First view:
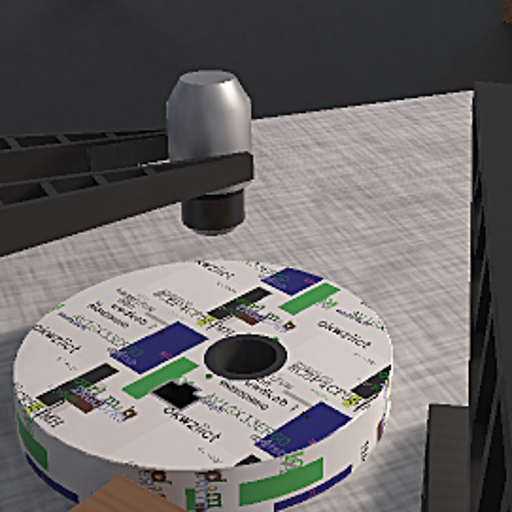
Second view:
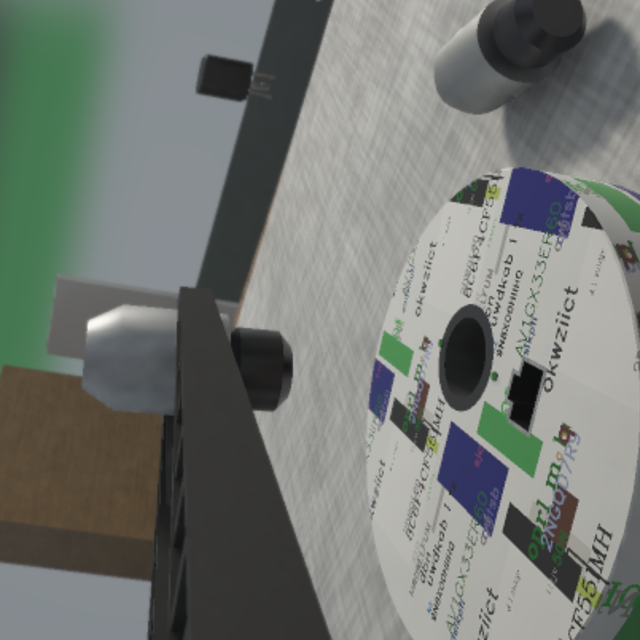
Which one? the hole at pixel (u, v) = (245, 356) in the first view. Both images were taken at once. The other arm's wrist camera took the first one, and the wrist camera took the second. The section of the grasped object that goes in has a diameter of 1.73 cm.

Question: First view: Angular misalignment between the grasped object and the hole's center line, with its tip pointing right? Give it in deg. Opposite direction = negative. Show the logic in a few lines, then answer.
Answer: Tip at (214, 227)
30 mm back along its center line: (209, 124)
If it were straight, that would be at (212, 127)
The difference has a component of 3.1 px left
At about 3.8 px/mm, that's 3.1 / 3.8 = 0.8 mm
Its back end leans asin(0.8 / 30) = 2° that way, so its tip points right
=> +2
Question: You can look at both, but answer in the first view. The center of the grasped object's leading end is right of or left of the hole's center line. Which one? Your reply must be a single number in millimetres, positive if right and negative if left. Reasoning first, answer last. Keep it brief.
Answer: Tip at (214, 227), hole at (245, 356)
Gap along the axis ≈ 40.2 mm
Pushed straight in, it lands at (215, 350)
Its miss has a component of 30.0 px left
Scale that way ≈ 3.5 px/mm
Offset = 30.0 / 3.5 = 8.6 mm
=> -8.6
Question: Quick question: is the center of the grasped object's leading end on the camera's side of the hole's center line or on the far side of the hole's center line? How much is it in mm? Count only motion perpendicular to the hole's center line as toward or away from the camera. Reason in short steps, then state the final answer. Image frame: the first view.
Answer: The first view: tip at (214, 227), hole at (245, 356)
The second view: tip at (286, 372), hole at (464, 357)
Let g be the gap along the axis, d the offset away from the first view's camera, and s the offset to the right in the first view
s ≈ -8.6 mm
In the first view it looks 35.6 mm out along the axis: 0.83 g + 0.55 d + 0.01 s = 35.6
In the second view it looks 9.2 mm across the axis (down is positive): 0.59 d - 0.81 s = 9.2
Solving: g = 40.5 mm, d = 3.8 mm
=> 3.8 mm to the far side
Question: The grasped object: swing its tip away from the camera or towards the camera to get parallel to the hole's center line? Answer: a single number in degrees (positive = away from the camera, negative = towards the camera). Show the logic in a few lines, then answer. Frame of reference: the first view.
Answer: If it were straight, the grasped object would be seen about 63° from end-on
It's seen about 67° from end-on
Its back end leans 67 - 63 = 4° away from the camera, so its tip points towards the camera
=> +4
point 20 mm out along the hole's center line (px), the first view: (245, 296)
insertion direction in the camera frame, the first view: [-0.06, 0.92, 0.38]
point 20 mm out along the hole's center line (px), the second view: (378, 343)
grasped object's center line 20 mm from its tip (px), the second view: (194, 363)
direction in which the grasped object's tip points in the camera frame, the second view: [0.99, 0.10, 0.05]
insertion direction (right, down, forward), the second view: [0.98, 0.17, 0.10]
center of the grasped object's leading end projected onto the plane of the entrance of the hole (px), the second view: (463, 399)
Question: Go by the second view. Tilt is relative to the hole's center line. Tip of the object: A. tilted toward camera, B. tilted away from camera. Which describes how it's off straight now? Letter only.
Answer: A
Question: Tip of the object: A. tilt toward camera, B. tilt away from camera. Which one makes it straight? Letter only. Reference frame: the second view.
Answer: B
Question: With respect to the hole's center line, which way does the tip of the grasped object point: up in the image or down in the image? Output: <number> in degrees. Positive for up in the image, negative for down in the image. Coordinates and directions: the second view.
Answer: +4
